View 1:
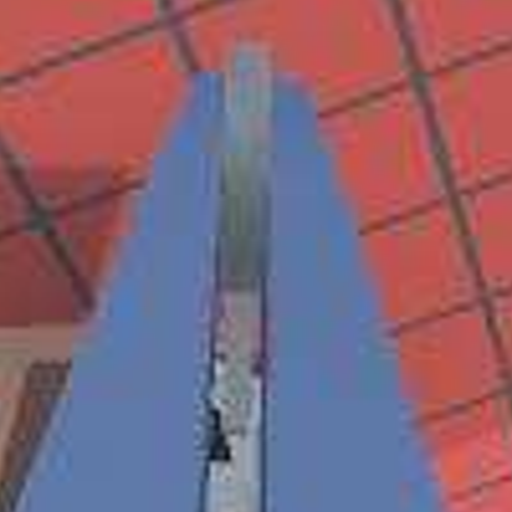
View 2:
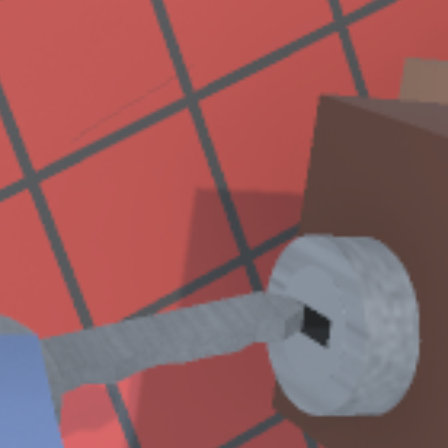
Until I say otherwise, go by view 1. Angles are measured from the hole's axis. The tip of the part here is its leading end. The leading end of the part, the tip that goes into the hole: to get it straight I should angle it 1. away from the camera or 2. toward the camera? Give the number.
2
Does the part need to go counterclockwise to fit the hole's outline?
Yes
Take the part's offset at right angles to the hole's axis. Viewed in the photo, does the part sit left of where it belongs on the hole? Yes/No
No
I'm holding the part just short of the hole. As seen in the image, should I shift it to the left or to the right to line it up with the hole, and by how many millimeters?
To the left, 2.0 mm
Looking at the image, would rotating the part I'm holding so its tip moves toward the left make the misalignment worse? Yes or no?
No
